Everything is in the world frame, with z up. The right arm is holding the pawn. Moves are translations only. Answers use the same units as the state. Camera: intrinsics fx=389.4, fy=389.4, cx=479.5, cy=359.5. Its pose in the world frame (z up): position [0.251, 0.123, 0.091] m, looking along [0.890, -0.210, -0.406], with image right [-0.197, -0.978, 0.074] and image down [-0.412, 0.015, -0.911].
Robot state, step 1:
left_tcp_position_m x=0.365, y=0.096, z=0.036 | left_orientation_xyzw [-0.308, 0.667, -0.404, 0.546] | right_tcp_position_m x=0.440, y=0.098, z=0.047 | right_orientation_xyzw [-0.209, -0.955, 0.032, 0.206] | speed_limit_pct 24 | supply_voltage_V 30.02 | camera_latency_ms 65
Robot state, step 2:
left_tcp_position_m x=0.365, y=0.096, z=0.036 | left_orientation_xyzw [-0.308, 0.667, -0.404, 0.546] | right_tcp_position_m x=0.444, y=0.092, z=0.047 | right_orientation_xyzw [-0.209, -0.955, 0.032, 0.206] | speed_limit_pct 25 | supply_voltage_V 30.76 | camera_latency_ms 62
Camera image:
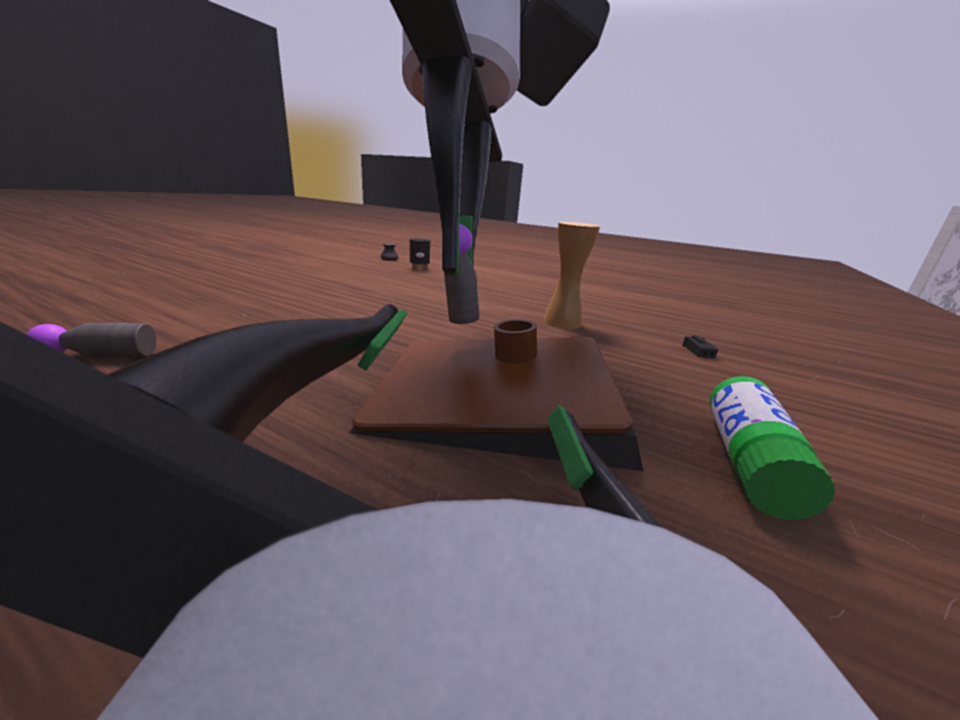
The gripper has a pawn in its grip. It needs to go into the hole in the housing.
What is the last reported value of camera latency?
62 ms

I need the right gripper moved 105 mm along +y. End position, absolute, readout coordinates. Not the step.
x=0.444, y=0.197, z=0.047
